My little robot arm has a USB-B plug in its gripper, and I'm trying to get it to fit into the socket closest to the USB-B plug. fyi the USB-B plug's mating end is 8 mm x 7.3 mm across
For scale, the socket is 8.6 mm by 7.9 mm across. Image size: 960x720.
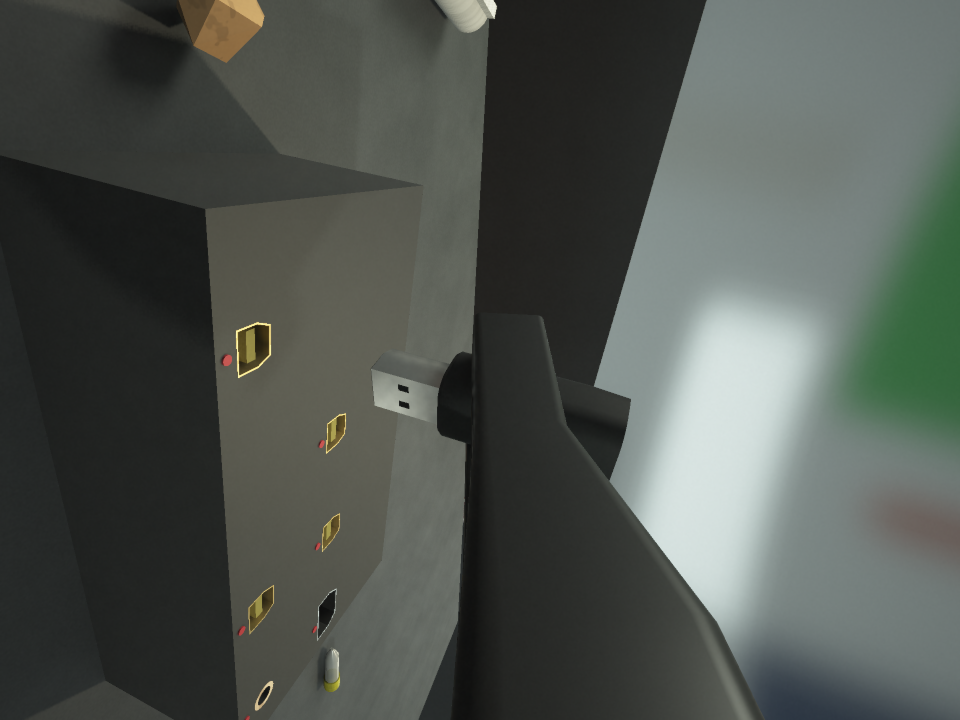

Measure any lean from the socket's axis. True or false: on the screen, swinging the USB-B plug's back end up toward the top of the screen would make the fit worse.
True

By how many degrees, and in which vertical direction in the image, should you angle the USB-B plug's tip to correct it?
2° up

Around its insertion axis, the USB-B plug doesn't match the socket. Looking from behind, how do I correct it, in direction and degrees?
Clockwise by 15°

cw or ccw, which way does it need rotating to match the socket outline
cw

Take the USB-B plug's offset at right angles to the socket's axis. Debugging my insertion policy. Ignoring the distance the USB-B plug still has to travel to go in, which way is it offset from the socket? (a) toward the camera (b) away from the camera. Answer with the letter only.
a

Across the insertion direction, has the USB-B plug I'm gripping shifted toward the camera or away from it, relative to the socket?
It has shifted toward the camera.

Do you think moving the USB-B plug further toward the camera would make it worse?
Yes

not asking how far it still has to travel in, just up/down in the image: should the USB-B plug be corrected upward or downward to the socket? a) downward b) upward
a
